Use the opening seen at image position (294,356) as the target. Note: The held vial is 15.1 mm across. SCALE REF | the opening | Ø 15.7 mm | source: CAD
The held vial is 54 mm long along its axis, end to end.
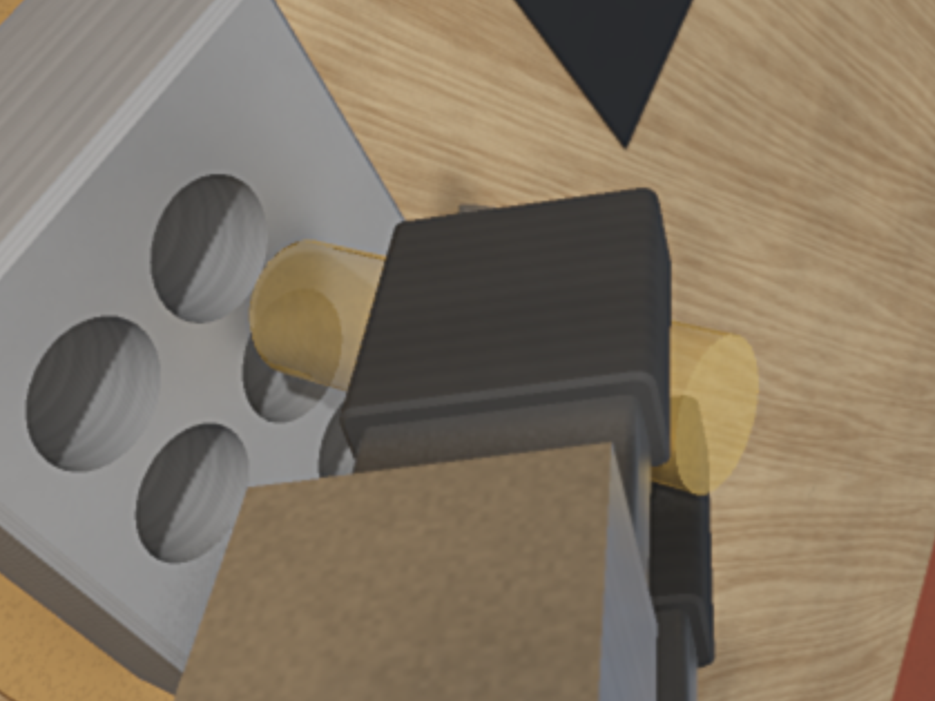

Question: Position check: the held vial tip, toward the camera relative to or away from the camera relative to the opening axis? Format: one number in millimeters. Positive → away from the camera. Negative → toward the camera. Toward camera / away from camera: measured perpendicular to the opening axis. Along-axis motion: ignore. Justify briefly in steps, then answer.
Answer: Leading end at (296, 305), opening at (294, 356)
Gap along the axis ≈ 1.5 mm
Pushed straight in, it lands at (285, 302)
Its miss has a component of 24.5 px toward the camera
Scale that way ≈ 6.1 px/mm
Offset = 24.5 / 6.1 = 4.0 mm
So: -4.0
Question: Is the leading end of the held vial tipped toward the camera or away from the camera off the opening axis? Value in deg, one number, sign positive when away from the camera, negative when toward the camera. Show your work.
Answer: If it were straight, the held vial would be seen about 49° from end-on
It's seen about 46° from end-on
Its rear end leans 49 - 46 = 3° toward the camera, so its leading end points away from the camera
So: 3
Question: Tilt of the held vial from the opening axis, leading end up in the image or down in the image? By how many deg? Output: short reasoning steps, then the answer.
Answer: Leading end at (296, 305)
50 mm back along its center line: (681, 405)
If it were straight, that would be at (688, 423)
The difference has a component of 15.2 px up in the image
At about 10.66 px/mm, that's 15.2 / 10.66 = 1.4 mm
Its rear end leans asin(1.4 / 50) = 2° that way, so its leading end points down in the image
So: down, 2°
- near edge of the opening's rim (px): (247, 342)
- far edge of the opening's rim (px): (337, 368)
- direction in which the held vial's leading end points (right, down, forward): [-0.85, -0.20, 0.49]
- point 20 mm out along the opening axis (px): (432, 401)
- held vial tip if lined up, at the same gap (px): (304, 359)
